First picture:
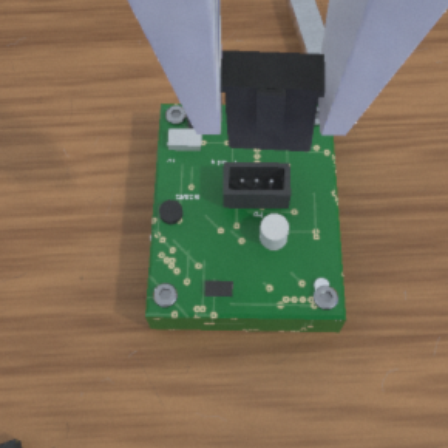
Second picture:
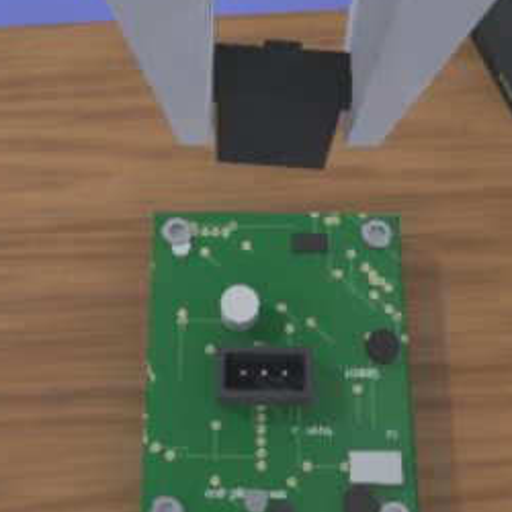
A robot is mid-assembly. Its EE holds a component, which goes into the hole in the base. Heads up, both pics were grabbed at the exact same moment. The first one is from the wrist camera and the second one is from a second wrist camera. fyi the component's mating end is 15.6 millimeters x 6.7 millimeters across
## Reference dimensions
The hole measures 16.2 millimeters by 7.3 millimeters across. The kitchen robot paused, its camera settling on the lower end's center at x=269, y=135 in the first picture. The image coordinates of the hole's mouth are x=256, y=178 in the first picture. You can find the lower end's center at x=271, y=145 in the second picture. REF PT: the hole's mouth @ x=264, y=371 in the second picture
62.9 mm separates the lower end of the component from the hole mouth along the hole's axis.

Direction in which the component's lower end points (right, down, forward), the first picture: [0.05, 0.49, 0.87]
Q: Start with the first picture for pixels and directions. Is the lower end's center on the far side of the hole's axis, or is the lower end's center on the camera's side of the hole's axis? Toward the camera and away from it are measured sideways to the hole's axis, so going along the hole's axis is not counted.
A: Camera's side
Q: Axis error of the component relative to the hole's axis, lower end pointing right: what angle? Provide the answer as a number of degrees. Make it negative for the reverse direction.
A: +1.3
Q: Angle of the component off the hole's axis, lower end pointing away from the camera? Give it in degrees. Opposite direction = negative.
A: 0.0
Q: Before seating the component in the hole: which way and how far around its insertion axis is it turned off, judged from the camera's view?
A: clockwise 3.5°
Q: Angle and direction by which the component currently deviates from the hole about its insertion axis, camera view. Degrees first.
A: 3.5° clockwise
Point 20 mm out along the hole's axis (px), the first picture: x=258, y=145
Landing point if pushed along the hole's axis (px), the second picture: x=260, y=269
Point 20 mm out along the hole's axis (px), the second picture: x=267, y=351
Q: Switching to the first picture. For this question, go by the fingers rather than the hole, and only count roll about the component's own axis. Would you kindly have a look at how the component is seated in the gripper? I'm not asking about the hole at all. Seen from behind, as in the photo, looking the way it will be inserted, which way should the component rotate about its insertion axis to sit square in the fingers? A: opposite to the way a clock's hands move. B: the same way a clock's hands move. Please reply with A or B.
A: A
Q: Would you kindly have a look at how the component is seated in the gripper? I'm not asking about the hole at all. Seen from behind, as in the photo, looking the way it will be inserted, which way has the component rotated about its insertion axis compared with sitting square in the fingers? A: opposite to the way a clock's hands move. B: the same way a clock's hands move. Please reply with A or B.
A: B
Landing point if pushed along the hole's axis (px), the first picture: x=260, y=248
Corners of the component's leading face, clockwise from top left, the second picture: x=219, y=120, x=326, y=128, x=324, y=170, x=215, y=162
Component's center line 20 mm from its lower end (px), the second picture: x=280, y=80
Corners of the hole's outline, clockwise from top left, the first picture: x=228, y=166, x=284, y=167, x=285, y=190, x=228, y=189
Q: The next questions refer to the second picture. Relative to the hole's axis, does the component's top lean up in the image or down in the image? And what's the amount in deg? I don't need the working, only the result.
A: Down, 0.1 deg
